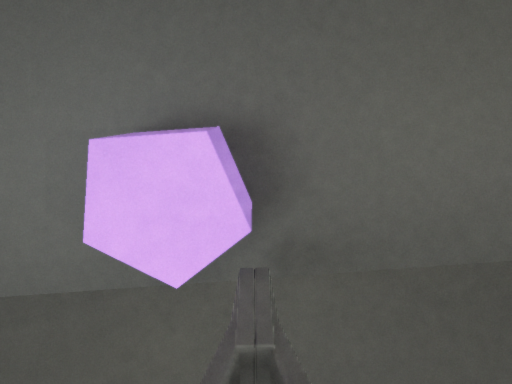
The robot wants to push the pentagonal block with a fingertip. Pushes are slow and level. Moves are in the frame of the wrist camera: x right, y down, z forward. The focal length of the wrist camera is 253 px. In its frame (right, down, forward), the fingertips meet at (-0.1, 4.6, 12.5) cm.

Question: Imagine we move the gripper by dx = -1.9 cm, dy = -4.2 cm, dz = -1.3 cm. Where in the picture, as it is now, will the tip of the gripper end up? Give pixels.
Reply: (210, 201)

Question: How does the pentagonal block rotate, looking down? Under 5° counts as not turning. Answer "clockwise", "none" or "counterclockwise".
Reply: counterclockwise
